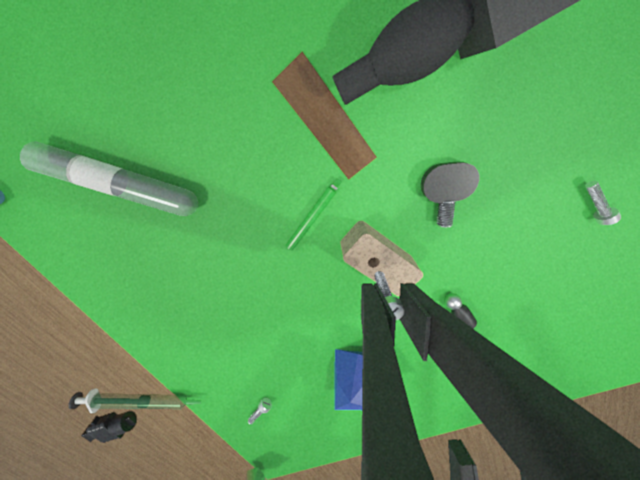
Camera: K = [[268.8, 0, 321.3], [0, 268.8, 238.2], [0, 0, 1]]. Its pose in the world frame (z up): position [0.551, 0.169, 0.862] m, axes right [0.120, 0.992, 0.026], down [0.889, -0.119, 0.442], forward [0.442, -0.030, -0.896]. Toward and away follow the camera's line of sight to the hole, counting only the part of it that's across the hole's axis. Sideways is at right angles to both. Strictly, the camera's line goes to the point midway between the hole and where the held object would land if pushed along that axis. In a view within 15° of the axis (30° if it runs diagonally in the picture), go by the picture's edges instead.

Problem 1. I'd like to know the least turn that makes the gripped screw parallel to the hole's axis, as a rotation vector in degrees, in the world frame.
[-1, 0, 0]

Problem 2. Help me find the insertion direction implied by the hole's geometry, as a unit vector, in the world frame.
[0.00, 0.00, -1.00]

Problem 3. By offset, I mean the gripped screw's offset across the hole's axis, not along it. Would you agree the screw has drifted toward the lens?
No

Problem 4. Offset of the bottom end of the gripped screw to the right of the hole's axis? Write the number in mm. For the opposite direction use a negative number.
0
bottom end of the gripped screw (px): (379, 275)
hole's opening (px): (373, 262)
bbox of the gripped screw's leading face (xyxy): [373, 270, 384, 279]
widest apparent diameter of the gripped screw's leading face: 10 px
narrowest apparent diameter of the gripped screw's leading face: 8 px
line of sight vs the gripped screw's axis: 35.9°
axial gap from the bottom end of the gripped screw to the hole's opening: 12 mm
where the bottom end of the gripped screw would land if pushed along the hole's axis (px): (374, 264)
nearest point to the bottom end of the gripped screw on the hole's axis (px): (377, 273)
